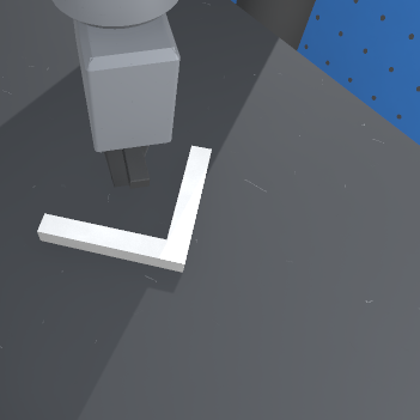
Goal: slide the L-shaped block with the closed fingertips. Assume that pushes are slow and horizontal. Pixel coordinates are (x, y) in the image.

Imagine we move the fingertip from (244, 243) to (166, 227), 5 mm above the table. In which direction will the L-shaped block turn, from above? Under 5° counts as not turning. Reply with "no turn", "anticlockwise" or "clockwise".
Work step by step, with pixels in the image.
In the image, it goes mostly left.
The center of mass is at (148, 221).
The push's line passes through the center of mass.
Pushing left, through the center of mass, slides it with almost no turn.
Answer: no turn
